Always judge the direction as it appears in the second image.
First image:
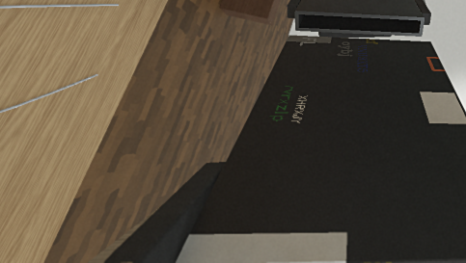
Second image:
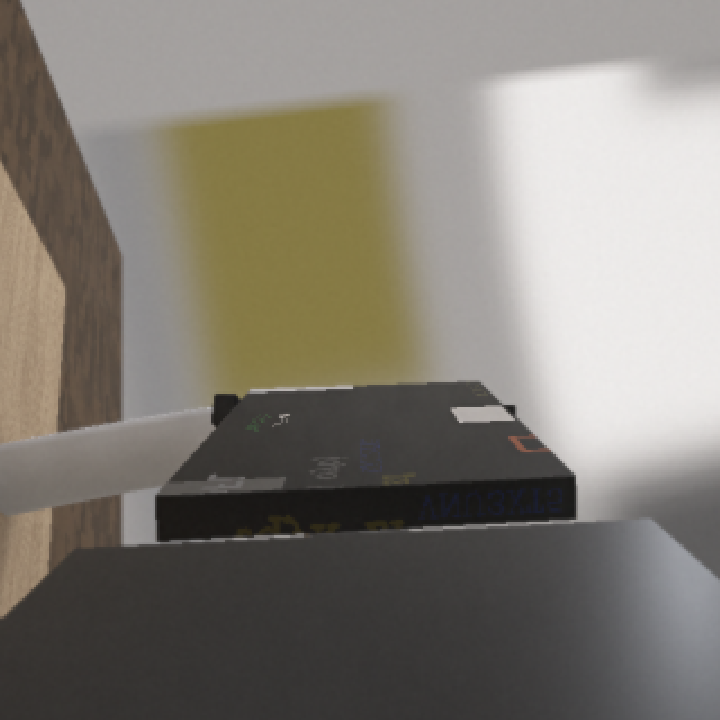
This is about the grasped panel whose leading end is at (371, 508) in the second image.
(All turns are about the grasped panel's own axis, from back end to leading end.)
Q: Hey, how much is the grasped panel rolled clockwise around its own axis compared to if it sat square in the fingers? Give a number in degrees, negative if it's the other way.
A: -4.4
